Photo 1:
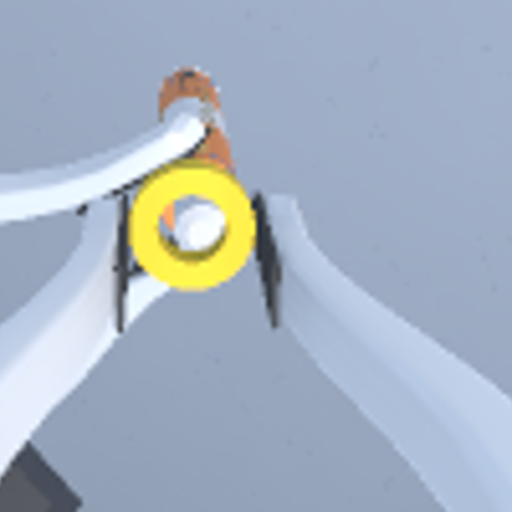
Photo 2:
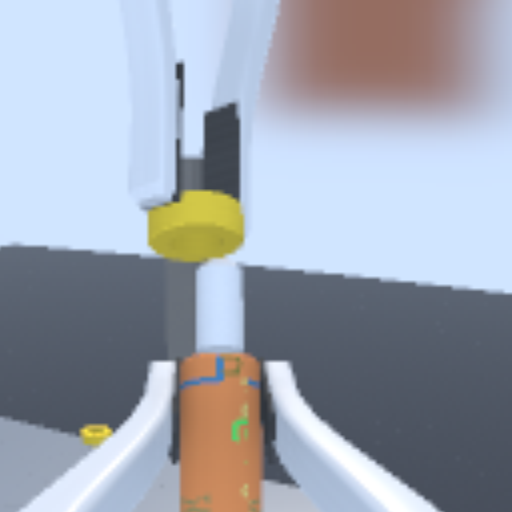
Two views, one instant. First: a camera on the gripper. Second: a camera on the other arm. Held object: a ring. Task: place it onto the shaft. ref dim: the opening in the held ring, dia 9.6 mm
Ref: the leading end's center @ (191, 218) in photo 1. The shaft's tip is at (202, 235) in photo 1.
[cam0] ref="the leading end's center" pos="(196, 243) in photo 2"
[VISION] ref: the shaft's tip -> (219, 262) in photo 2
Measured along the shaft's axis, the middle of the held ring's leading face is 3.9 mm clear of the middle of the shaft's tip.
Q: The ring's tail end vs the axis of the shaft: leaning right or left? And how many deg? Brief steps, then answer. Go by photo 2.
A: Leading end at (196, 243)
10 mm back along its center line: (194, 193)
If it were straight, that would be at (196, 193)
The difference has a component of 1.9 px left
At about 5.5 px/mm, that's 1.9 / 5.5 = 0.3 mm
Its tail end leans asin(0.3 / 10) = 2° that way, so its leading end points right
=> 2° left
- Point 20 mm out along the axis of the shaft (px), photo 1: (206, 283)
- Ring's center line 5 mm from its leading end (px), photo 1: (192, 227)
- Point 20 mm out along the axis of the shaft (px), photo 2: (218, 161)
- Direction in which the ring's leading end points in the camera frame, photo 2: [0.04, 0.96, -0.29]
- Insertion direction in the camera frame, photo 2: [0.00, 0.96, -0.26]
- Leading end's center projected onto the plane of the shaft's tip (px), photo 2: (196, 264)
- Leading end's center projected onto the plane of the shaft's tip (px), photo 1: (190, 210)

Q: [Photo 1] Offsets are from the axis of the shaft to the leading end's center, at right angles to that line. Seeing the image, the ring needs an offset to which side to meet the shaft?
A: The right

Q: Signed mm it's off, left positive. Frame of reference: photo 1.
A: 1.3 mm
